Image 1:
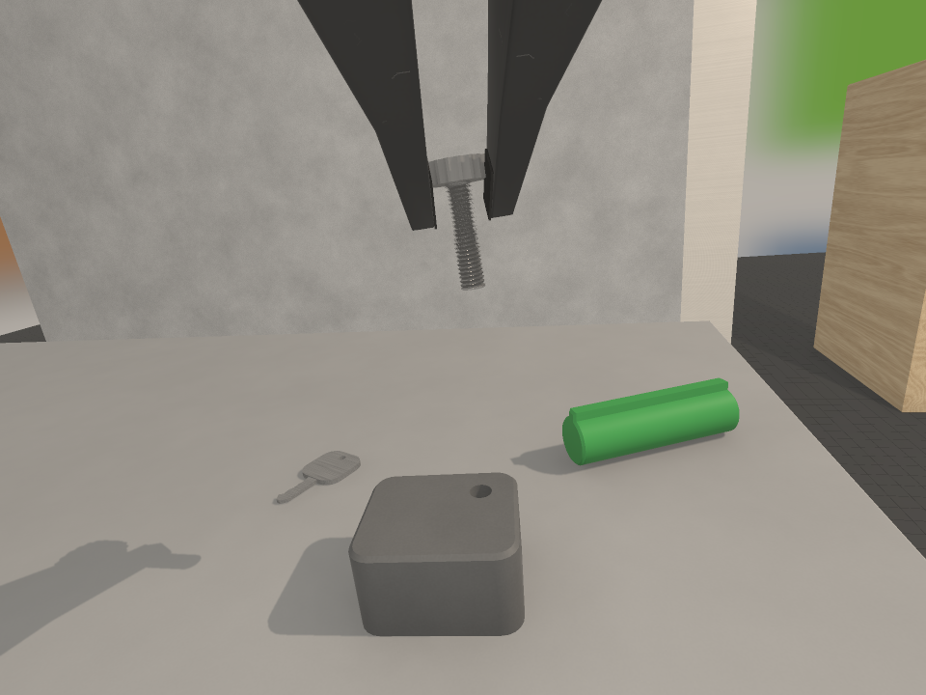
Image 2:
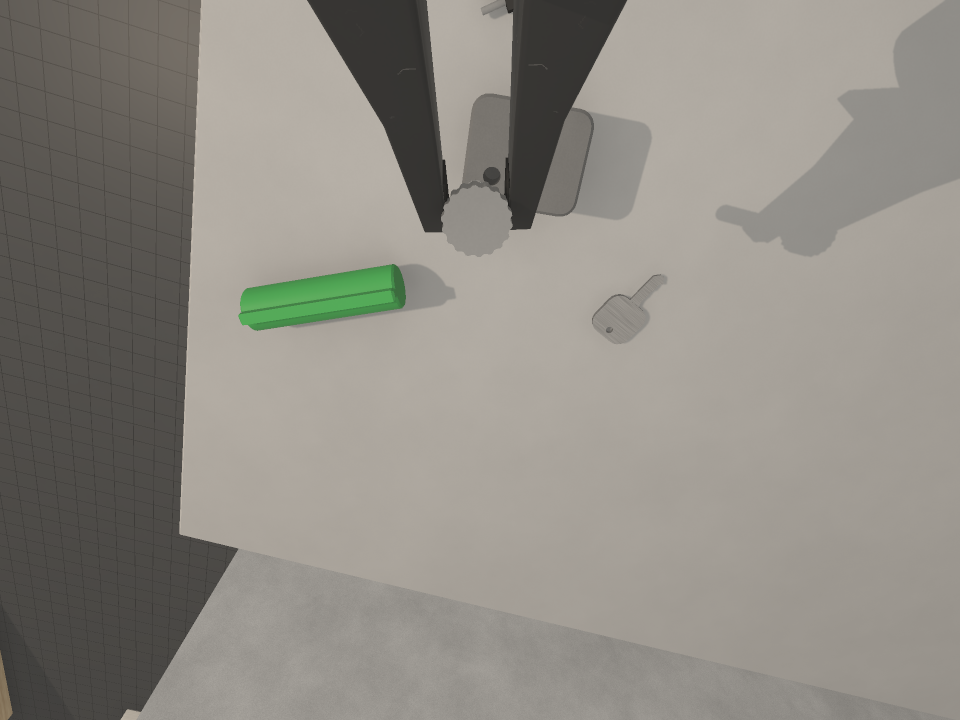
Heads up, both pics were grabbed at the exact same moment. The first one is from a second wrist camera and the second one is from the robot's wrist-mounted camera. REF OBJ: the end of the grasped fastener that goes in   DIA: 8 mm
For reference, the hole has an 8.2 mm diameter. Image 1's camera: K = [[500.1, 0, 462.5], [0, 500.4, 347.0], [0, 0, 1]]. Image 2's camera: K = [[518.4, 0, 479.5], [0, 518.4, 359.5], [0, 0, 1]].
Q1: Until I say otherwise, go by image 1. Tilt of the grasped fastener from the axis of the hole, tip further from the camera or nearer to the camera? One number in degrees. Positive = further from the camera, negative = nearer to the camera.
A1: -3
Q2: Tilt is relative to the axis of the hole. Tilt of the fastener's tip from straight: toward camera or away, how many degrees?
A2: Toward, 3°
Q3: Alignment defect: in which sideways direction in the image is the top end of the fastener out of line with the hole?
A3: Left
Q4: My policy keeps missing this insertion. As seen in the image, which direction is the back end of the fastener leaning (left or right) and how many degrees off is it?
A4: Left, 3 degrees
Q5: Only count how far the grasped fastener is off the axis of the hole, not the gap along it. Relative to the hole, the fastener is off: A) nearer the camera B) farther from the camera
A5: A
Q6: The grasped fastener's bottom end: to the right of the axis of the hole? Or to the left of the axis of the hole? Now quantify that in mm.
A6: Right, 3.8 mm
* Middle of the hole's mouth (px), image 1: [480, 491]
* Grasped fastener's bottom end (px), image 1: [473, 287]
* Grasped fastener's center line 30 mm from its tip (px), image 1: [458, 188]
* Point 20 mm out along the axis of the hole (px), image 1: [475, 442]
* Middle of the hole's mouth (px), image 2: [491, 176]
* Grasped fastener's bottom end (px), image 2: [475, 191]
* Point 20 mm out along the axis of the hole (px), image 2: [490, 181]
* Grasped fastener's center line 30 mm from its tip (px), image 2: [476, 214]
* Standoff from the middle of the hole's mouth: 75.9 mm
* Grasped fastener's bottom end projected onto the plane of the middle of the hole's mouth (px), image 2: [484, 167]
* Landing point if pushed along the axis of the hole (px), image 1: [491, 496]
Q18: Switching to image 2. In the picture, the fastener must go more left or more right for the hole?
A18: More right
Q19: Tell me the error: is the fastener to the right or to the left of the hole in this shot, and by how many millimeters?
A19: To the left, 3.6 millimeters
